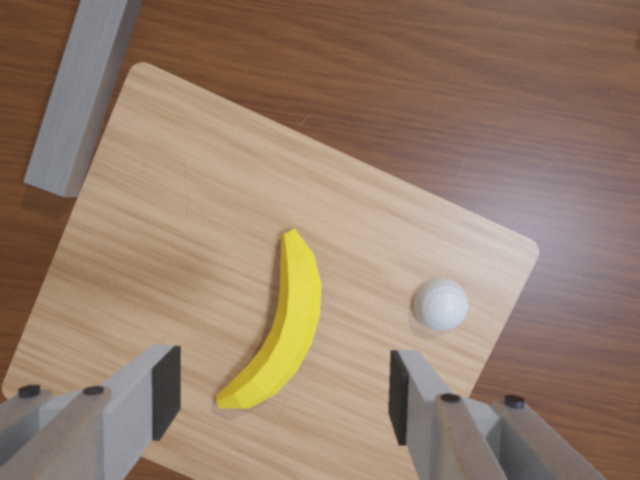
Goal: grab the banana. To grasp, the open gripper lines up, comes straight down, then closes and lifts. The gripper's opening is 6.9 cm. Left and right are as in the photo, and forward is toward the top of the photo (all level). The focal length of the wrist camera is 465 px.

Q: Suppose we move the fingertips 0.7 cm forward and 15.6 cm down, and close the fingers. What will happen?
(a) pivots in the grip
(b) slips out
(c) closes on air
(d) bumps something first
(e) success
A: e

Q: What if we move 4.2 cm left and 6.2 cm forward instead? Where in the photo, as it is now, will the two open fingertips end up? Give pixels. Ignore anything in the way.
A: (44, 190) and (259, 195)

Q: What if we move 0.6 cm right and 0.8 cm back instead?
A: (199, 401) and (405, 405)

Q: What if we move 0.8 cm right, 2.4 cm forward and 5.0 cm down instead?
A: (233, 279) and (391, 282)

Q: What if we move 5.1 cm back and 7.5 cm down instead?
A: (228, 418) and (365, 421)
